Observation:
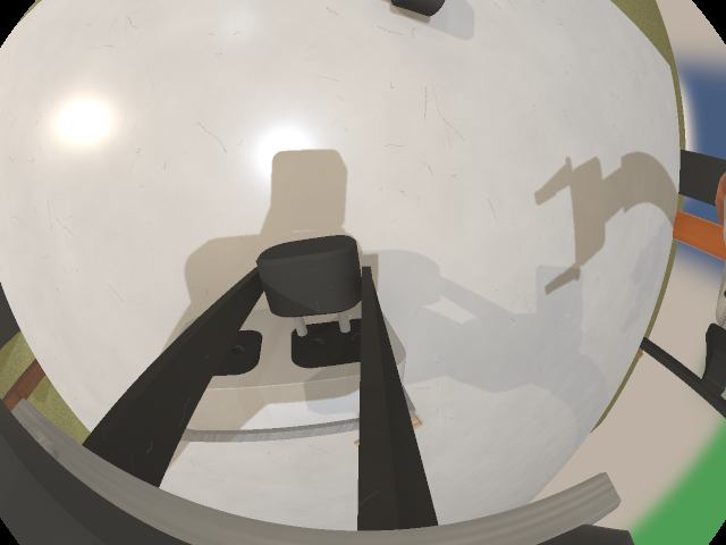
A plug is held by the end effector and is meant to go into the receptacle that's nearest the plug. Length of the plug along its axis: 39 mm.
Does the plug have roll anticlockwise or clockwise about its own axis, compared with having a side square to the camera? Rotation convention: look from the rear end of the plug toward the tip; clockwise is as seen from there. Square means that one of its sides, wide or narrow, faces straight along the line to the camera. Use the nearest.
Clockwise

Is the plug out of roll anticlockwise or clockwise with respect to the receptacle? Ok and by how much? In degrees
Clockwise, 13 degrees

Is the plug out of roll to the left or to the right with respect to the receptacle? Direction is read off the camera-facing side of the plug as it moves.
Left

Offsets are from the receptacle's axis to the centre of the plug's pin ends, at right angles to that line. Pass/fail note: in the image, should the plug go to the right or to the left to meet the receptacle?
To the right

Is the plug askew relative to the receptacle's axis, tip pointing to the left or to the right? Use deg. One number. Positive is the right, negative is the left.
7
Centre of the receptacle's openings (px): (338, 339)
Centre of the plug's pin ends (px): (324, 332)
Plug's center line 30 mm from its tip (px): (309, 267)
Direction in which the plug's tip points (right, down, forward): [0.12, 0.90, 0.41]
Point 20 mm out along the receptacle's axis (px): (335, 299)
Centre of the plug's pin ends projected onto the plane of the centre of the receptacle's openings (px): (324, 341)
